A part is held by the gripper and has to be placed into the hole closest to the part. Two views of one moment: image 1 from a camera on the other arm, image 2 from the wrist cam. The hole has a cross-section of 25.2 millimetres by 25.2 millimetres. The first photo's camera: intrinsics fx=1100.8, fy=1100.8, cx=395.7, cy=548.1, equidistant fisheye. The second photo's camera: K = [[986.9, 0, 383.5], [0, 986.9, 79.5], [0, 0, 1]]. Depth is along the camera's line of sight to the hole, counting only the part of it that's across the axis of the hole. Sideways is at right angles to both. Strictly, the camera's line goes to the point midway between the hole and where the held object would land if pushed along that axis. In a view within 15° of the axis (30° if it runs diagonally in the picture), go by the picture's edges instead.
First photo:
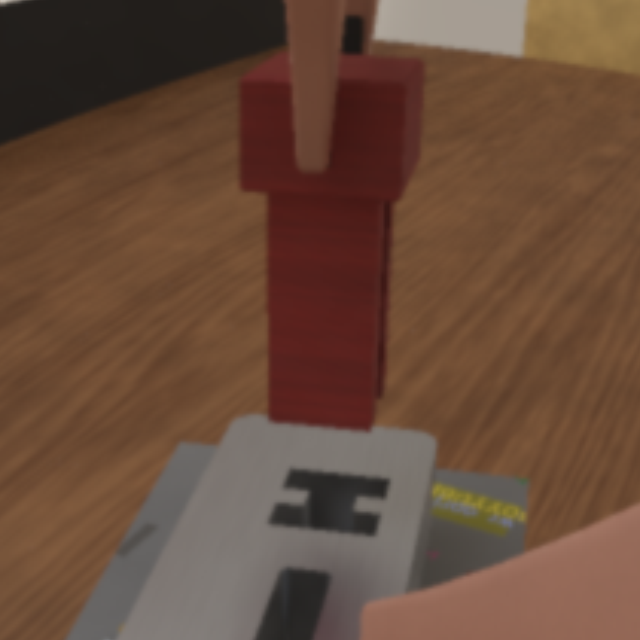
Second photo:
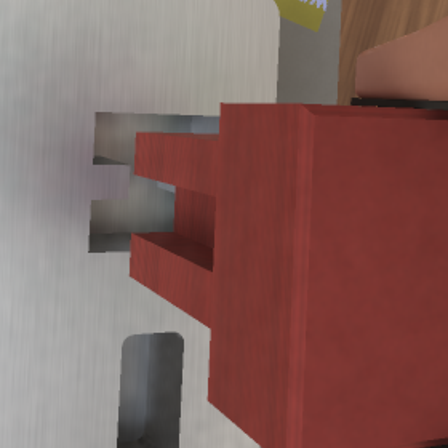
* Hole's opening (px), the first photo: (330, 500)
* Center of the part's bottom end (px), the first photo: (328, 404)
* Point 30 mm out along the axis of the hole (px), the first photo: (332, 388)
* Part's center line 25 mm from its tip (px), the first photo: (331, 300)
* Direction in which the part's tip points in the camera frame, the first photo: [-0.05, 0.82, 0.57]
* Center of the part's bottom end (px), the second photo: (202, 203)
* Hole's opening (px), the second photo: (161, 182)
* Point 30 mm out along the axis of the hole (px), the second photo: (212, 199)
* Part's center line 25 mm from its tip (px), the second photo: (257, 219)
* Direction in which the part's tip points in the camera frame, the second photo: [-0.47, 0.02, 0.88]
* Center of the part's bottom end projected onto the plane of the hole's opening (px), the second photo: (158, 187)
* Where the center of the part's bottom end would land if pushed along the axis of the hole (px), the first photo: (327, 502)
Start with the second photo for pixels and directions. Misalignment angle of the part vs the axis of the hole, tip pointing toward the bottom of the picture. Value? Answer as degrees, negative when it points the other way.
1
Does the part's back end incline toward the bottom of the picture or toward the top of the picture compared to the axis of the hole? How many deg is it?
1° up
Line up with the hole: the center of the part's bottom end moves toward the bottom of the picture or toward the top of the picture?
Up
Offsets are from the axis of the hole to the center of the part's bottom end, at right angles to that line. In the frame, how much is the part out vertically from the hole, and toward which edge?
1 mm, toward the bottom edge
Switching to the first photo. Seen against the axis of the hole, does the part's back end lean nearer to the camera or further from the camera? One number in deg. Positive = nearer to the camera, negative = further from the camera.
-1
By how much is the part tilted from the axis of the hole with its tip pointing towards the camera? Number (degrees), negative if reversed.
1
